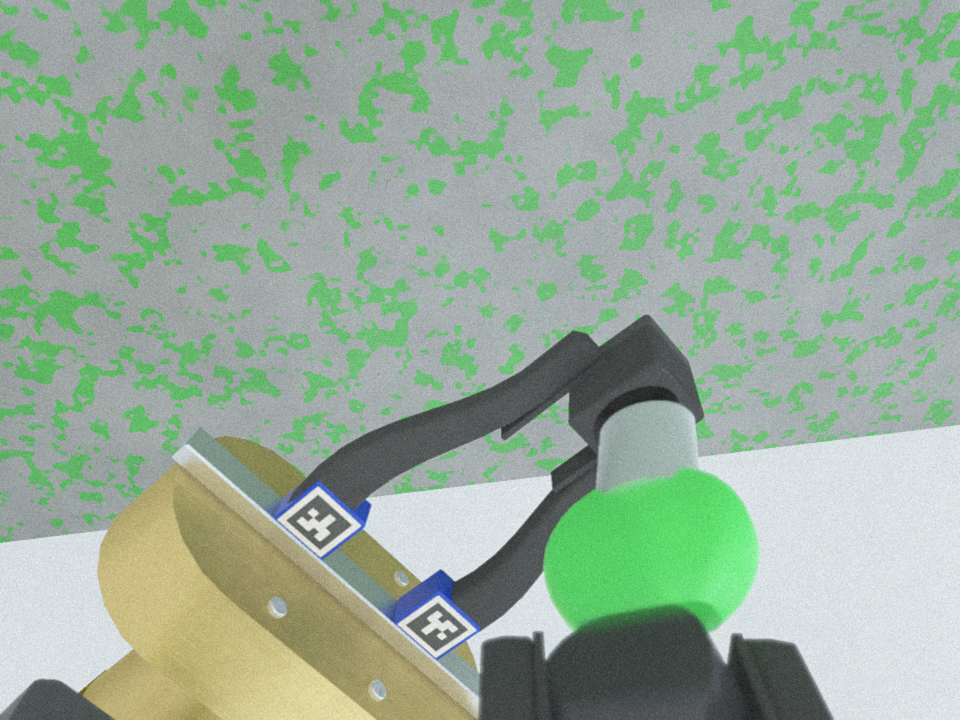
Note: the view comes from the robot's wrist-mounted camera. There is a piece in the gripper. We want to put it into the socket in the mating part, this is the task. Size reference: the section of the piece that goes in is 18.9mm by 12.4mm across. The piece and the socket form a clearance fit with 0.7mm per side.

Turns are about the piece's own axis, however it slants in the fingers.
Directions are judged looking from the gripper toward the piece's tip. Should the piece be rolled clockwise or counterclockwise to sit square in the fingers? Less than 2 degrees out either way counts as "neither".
Clockwise

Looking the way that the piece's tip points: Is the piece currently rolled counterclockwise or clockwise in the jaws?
Counterclockwise

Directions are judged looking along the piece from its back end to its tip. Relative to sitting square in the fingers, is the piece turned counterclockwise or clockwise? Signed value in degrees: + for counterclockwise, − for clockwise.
28
